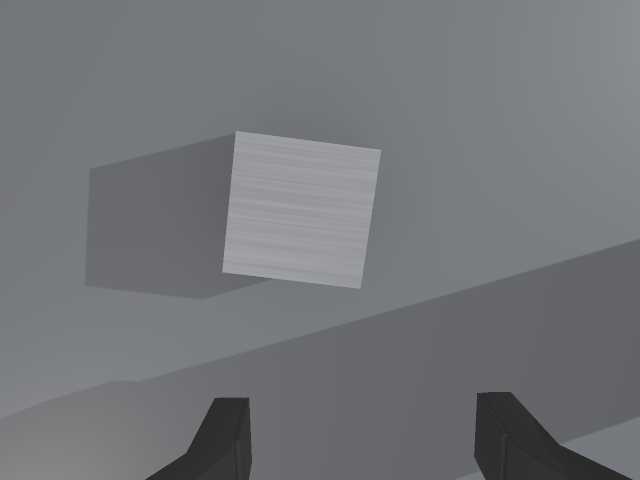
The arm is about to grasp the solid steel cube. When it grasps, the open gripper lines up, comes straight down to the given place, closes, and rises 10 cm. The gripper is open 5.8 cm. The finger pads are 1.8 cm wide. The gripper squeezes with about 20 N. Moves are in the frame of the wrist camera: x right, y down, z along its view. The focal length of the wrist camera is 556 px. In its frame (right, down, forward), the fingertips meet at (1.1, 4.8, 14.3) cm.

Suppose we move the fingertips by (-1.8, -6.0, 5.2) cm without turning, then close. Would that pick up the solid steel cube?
Yes.

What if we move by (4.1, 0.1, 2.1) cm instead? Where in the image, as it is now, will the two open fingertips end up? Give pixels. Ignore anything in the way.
(396, 410) and (592, 406)

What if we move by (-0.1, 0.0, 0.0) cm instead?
(246, 429) and (470, 425)

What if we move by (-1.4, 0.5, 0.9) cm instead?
(202, 436) and (414, 432)
